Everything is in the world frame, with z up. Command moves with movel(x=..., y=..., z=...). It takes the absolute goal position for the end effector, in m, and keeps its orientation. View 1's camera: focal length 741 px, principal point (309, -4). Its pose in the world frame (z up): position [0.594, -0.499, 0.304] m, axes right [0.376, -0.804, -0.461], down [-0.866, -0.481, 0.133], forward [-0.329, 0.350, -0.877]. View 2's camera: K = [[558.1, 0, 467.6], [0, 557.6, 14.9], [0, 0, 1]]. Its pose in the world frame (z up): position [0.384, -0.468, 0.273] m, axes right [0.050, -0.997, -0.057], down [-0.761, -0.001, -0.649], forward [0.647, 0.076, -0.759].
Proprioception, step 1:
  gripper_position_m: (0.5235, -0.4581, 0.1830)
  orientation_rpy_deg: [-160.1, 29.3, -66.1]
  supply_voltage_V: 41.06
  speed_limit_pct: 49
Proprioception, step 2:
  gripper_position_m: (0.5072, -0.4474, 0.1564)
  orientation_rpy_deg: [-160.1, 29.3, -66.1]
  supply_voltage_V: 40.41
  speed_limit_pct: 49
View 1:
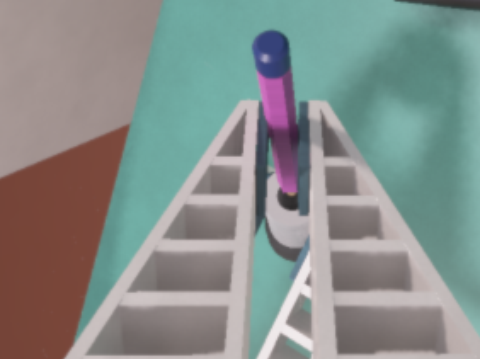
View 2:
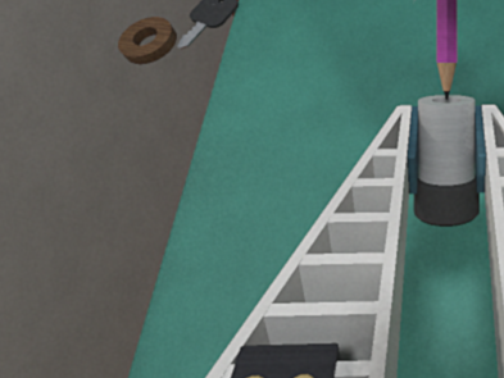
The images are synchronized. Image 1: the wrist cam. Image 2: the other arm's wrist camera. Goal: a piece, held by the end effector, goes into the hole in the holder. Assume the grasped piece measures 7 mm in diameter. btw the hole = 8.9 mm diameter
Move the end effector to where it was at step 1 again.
movel(x=0.5235, y=-0.4581, z=0.1830)

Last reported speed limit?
49%
